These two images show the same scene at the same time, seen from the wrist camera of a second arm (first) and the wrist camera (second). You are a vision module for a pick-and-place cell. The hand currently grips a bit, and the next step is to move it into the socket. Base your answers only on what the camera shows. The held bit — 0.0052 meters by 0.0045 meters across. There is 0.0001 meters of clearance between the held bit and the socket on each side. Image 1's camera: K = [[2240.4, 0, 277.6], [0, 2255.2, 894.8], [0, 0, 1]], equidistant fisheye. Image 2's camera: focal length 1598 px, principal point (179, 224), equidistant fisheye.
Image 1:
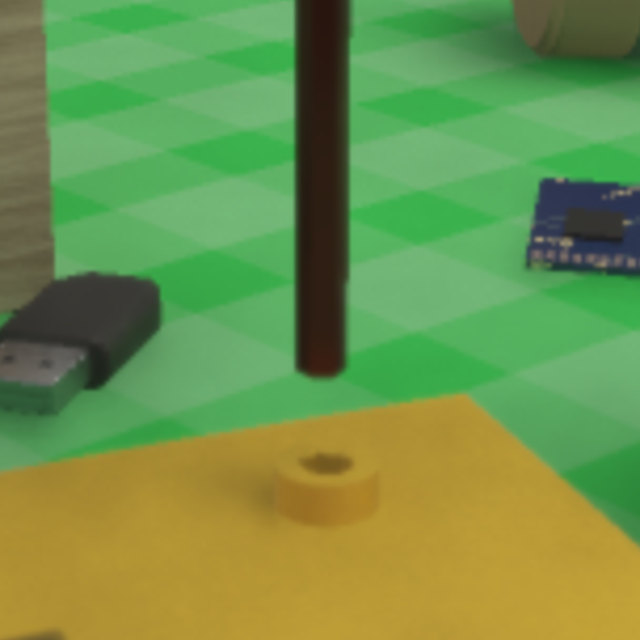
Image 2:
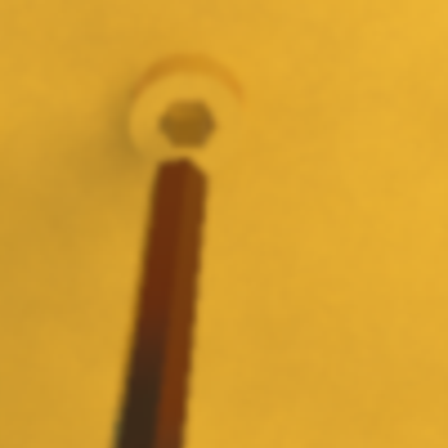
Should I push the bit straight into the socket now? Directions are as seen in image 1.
No. Tilt the bit's back end 2.1° to the near side, pivoting on its tip. Twist it 13.7° clockwise, as seen from its back end. Move the bit 1 mm right. Then guide it straight in.
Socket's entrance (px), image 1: (326, 462)
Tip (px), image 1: (320, 371)
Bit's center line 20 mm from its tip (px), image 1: (321, 173)
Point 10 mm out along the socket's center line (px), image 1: (328, 369)
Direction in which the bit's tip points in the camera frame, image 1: [0.00, 0.82, 0.57]
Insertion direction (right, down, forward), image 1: [0.00, 0.80, 0.60]
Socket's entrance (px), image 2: (187, 125)
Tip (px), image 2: (179, 180)
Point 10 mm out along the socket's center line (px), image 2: (185, 176)
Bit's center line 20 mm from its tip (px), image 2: (164, 302)
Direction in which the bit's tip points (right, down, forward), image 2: [0.06, -0.48, 0.87]
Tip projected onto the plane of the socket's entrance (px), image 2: (181, 130)
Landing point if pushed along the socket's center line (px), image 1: (320, 461)
